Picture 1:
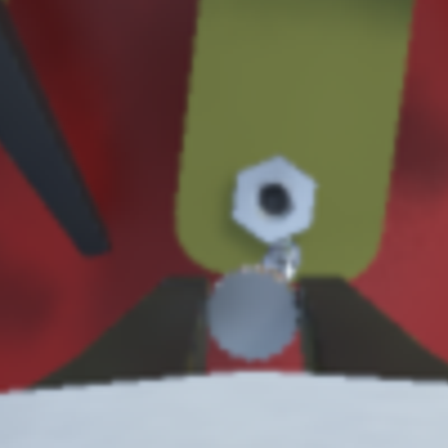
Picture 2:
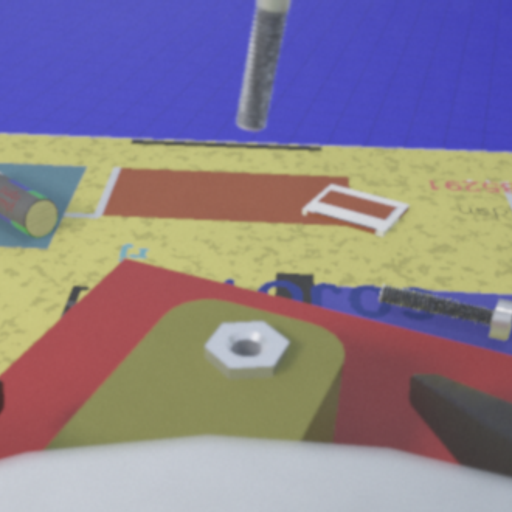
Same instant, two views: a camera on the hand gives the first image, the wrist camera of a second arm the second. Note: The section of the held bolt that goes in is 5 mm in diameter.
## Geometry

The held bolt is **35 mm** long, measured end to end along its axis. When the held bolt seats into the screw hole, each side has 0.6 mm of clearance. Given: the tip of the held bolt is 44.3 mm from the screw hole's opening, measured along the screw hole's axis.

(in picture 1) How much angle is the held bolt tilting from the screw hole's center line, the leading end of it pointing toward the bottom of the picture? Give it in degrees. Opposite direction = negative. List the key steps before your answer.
Leading end at [285, 254]
30 mm back along its center line: [257, 306]
If it were straight, that would be at [291, 305]
The difference has a component of 1.6 px toward the bottom of the picture
At about 7.41 px/mm, that's 1.6 / 7.41 = 0.2 mm
Its rear end leans asin(0.2 / 30) = 0° that way
Answer: 0
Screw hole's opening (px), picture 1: [274, 200]
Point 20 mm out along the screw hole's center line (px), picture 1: [276, 221]
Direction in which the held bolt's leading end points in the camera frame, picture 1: [0.13, -0.24, 0.96]
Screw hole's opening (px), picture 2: [247, 343]
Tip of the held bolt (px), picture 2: [250, 124]
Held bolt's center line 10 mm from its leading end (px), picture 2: [262, 63]
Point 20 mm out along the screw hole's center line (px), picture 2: [250, 256]
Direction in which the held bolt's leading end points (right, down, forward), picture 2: [-0.15, 0.74, 0.65]
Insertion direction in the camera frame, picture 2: [-0.01, 0.78, 0.63]
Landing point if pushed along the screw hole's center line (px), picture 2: [243, 342]
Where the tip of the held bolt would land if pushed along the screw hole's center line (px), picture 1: [278, 201]
